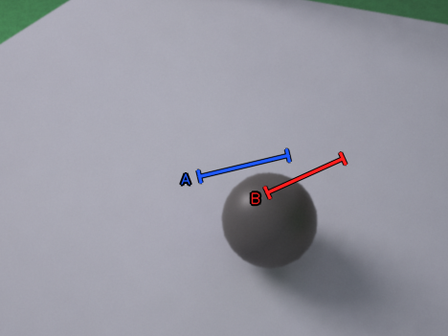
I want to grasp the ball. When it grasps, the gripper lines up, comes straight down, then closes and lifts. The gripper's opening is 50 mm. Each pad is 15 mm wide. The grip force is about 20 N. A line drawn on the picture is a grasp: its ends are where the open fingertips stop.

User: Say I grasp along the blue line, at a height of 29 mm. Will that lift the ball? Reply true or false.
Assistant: false
